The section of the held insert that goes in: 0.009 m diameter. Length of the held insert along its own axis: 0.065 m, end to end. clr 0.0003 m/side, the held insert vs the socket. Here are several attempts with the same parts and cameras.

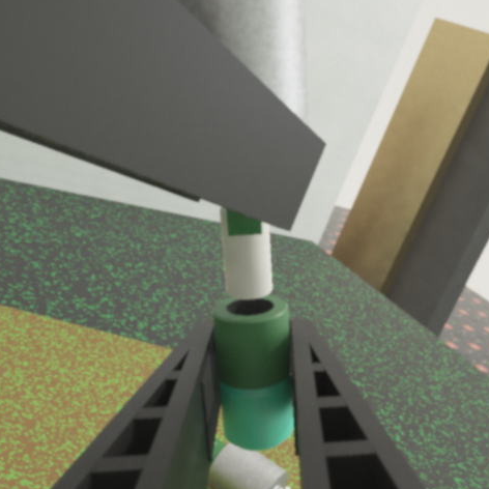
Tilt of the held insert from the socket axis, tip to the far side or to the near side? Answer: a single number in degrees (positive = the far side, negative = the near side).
0.0
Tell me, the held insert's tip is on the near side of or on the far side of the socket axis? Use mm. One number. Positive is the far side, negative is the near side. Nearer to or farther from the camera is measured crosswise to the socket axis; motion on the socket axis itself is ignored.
0.0
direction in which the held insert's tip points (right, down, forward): [0.01, 0.93, 0.38]
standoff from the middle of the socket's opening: 3.2 mm

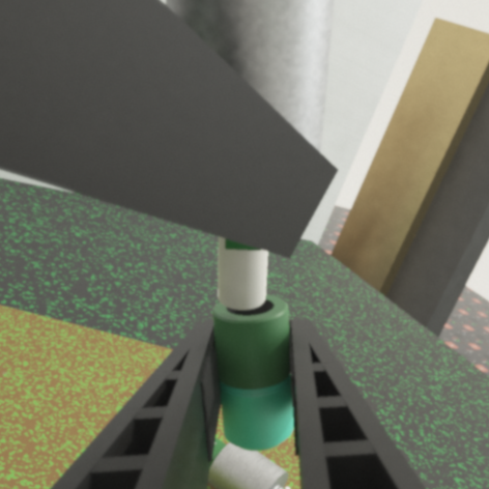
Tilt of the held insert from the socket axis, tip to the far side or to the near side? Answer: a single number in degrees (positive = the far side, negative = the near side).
7.3
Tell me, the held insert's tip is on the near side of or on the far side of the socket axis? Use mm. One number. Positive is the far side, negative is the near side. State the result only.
-4.3
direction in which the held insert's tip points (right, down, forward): [-0.10, 0.88, 0.47]
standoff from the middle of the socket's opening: 3.4 mm

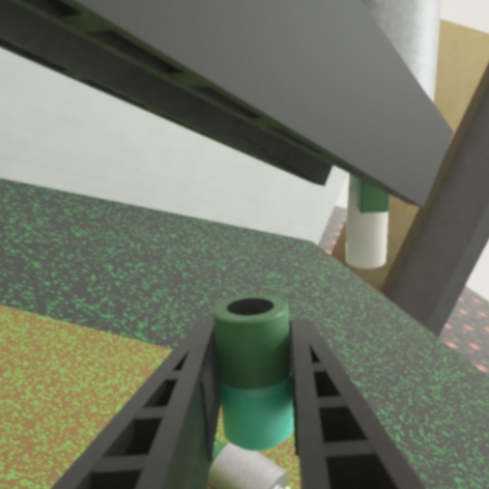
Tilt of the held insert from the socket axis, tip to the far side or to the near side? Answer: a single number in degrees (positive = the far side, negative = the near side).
1.9
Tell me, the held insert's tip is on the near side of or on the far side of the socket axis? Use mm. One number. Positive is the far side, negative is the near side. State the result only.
19.2
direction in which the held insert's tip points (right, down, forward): [-0.02, 0.91, 0.40]
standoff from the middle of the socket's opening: 2.4 mm

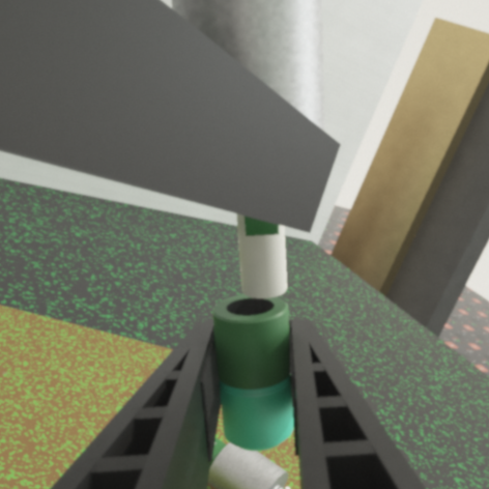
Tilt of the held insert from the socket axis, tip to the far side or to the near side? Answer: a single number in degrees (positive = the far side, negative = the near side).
0.0
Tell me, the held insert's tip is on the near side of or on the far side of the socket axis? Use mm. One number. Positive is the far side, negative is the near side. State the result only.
1.7
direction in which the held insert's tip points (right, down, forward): [0.01, 0.93, 0.38]
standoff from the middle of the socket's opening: 2.6 mm

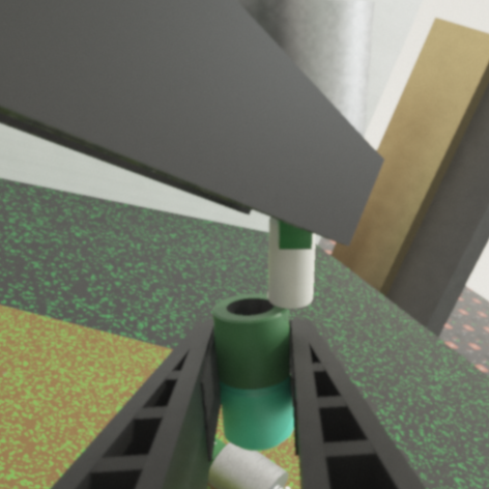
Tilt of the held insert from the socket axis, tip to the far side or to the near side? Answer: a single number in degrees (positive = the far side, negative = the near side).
3.6
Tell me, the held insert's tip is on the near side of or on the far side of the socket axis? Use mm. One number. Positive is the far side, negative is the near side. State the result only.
1.4
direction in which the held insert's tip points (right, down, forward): [-0.06, 0.90, 0.42]
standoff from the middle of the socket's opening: 0.5 mm

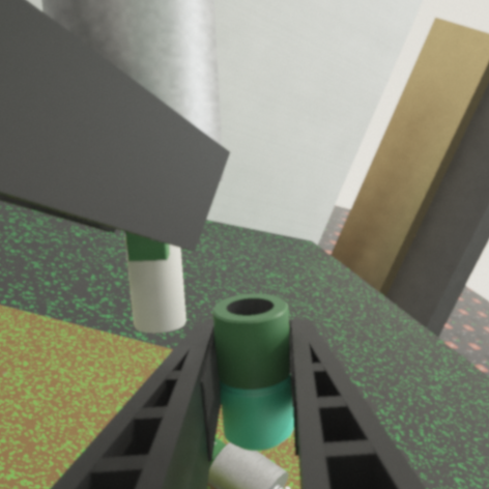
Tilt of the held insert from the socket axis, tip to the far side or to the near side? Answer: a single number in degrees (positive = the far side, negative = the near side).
-3.8
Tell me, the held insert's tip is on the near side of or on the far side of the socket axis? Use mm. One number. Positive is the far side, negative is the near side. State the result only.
-9.7
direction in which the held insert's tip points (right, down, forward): [0.00, 0.95, 0.31]
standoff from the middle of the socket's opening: 2.0 mm

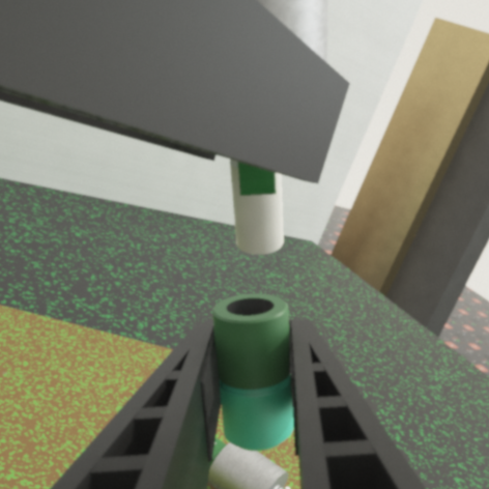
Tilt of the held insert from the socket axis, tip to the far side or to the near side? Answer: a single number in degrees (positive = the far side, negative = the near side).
12.3
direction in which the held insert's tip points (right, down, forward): [-0.02, 0.83, 0.56]
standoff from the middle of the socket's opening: 13.0 mm

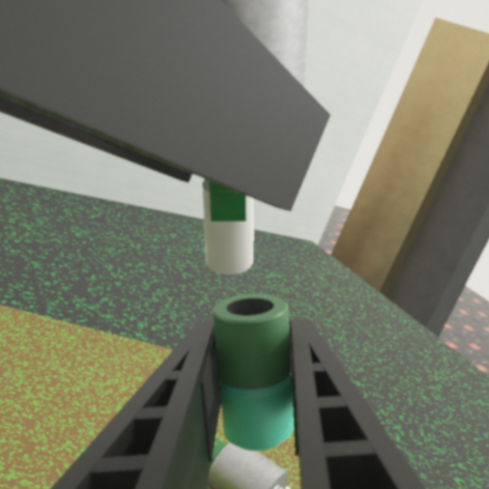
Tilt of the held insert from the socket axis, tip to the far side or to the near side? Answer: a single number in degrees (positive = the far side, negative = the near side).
16.3
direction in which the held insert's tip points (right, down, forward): [-0.09, 0.79, 0.61]
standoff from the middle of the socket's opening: 9.5 mm
